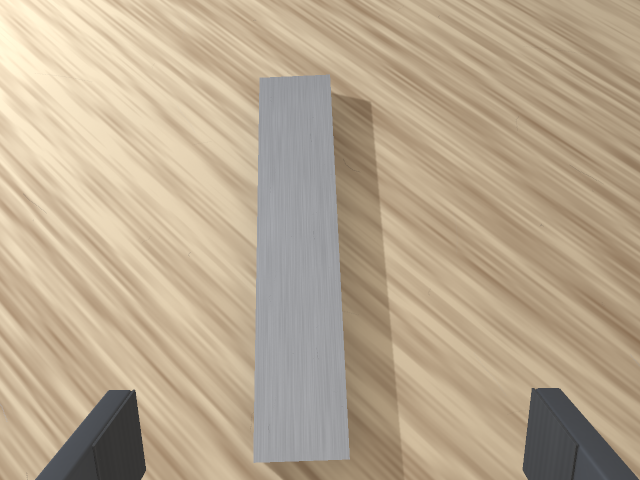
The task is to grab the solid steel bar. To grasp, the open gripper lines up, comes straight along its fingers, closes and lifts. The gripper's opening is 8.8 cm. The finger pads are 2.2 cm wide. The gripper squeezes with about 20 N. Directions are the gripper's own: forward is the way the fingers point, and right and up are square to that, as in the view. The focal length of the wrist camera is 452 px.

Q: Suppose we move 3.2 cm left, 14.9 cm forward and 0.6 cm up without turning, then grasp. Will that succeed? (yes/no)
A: yes

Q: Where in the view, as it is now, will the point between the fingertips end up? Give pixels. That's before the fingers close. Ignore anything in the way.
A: [272, 240]

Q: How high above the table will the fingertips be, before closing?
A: 1.1 cm

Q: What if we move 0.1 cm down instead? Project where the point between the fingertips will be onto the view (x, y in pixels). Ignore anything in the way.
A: [332, 435]

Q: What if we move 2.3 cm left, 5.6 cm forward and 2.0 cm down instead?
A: [266, 376]

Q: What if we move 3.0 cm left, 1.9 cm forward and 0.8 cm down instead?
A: [223, 409]

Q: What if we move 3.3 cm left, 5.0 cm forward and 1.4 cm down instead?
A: [234, 369]

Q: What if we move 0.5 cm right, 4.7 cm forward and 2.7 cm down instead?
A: [345, 407]

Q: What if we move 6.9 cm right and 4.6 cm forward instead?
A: [544, 335]

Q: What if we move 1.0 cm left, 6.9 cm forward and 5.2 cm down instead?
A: [306, 427]

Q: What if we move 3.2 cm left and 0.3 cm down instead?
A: [192, 442]
